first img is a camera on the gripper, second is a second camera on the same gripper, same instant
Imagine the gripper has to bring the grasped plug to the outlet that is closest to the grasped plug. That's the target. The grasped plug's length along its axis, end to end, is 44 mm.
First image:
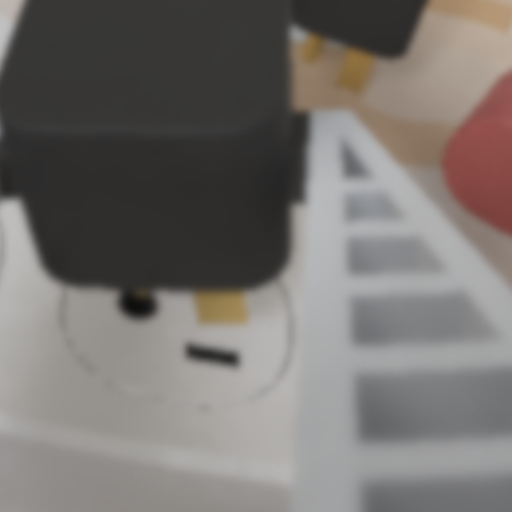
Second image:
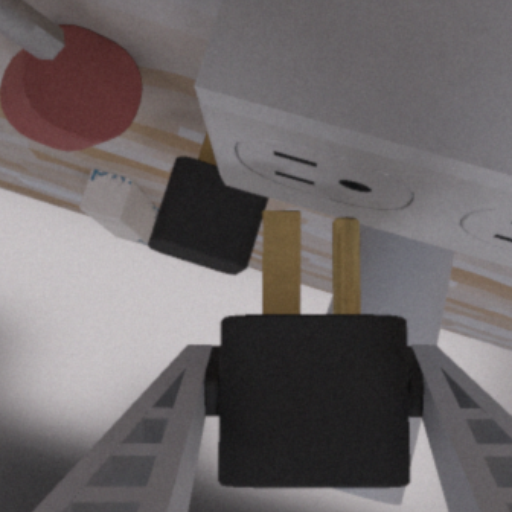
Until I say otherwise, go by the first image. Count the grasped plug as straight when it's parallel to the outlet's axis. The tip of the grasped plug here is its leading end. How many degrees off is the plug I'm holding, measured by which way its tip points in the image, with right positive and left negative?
16°
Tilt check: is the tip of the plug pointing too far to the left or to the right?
right
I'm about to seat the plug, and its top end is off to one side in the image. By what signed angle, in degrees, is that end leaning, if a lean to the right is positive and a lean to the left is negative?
-16°
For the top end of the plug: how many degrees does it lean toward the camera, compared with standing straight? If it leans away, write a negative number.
+3°
